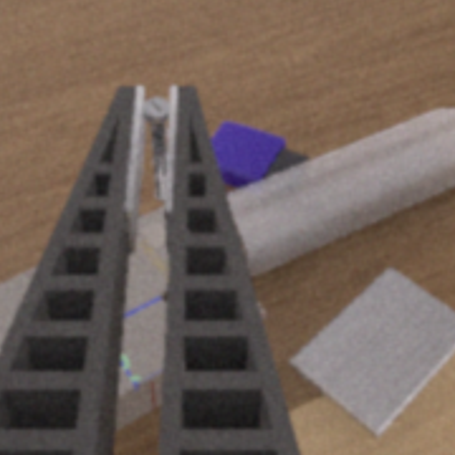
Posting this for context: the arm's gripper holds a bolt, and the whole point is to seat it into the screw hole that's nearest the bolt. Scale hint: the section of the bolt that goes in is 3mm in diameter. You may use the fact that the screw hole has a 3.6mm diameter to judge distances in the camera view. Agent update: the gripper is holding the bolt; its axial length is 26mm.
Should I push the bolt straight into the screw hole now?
Yes. It's lined up and straight, so push it straight in.

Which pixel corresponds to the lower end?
(162, 196)

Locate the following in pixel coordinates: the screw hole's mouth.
(168, 294)

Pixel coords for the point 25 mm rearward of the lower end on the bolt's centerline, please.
(156, 110)

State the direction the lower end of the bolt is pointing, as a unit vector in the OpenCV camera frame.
[0.01, 0.78, 0.63]

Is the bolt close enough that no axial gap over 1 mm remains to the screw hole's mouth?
no

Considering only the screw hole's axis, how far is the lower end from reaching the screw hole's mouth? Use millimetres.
34 mm

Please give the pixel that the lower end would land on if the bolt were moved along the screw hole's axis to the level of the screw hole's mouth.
(167, 294)

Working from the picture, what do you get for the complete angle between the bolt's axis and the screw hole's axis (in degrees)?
0.6 deg
